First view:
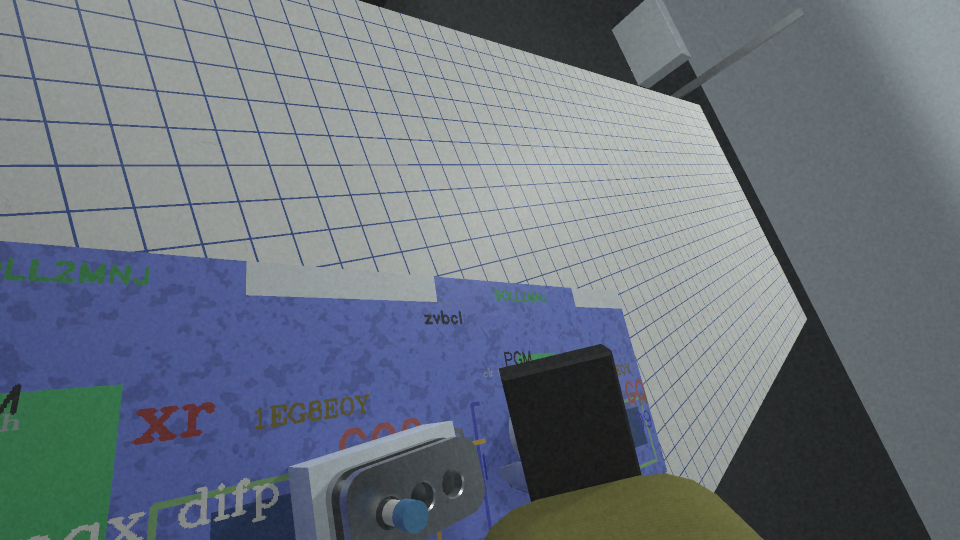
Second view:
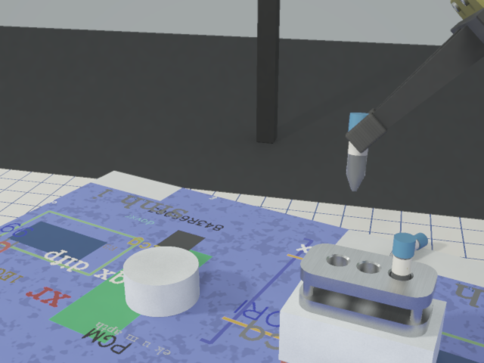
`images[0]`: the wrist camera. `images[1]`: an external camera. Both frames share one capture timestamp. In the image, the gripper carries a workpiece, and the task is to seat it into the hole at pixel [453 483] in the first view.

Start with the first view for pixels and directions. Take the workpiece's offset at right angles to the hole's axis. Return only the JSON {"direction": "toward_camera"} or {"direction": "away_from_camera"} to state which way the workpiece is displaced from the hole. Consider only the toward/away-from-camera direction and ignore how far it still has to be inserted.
{"direction": "toward_camera"}
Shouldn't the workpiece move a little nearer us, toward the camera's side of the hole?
No
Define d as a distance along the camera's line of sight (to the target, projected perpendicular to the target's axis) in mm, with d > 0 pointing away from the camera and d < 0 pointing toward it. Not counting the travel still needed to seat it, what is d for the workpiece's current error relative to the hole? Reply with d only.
-9.4
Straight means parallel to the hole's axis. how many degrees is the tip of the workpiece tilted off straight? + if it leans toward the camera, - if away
+5.1°
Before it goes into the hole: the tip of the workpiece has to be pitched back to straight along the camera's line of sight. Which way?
Away from the lens
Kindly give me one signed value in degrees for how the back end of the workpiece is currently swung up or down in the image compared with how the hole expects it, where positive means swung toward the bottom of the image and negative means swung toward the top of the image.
+10.1°
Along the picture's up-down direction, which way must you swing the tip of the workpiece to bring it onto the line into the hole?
Downward
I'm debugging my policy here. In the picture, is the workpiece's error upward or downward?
Upward
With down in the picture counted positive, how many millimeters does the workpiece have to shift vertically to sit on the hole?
5.2 mm
